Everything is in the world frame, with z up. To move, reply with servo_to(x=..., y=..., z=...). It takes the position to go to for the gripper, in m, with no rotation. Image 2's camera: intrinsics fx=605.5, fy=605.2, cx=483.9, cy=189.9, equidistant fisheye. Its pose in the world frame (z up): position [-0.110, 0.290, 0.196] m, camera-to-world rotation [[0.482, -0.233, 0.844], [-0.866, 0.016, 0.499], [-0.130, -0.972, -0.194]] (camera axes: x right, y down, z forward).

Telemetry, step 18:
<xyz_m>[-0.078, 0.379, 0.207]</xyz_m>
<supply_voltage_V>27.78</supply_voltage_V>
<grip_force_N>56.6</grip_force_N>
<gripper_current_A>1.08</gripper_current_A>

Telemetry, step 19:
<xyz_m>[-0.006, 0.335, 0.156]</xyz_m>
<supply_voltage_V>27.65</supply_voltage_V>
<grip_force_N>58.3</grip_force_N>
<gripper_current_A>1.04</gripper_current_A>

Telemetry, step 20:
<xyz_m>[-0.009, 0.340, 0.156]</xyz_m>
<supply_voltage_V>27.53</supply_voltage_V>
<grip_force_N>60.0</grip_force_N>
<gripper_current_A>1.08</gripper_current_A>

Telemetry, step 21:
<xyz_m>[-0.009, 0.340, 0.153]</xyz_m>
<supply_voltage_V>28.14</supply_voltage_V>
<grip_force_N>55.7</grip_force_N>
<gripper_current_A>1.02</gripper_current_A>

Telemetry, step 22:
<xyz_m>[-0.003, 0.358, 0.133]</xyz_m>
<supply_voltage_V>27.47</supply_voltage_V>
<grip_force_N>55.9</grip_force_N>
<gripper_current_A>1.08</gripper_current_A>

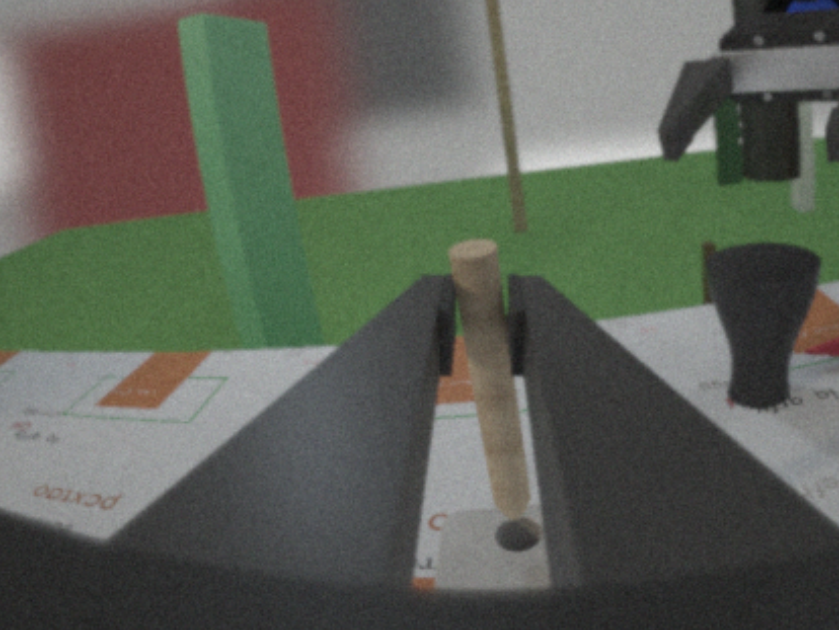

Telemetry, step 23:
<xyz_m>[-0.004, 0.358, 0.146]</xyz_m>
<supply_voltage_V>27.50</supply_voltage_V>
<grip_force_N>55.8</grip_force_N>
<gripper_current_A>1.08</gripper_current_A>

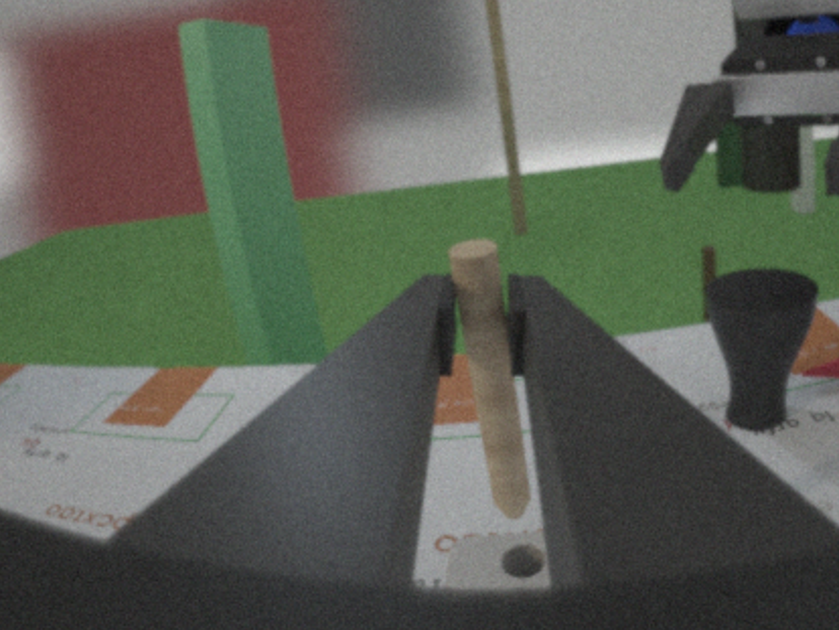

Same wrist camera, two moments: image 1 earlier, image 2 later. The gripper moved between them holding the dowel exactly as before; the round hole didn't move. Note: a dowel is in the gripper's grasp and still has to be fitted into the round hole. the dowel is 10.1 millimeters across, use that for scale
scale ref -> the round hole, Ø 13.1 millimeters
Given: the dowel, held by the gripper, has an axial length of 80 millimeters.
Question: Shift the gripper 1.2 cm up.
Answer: servo_to(x=-0.004, y=0.358, z=0.158)
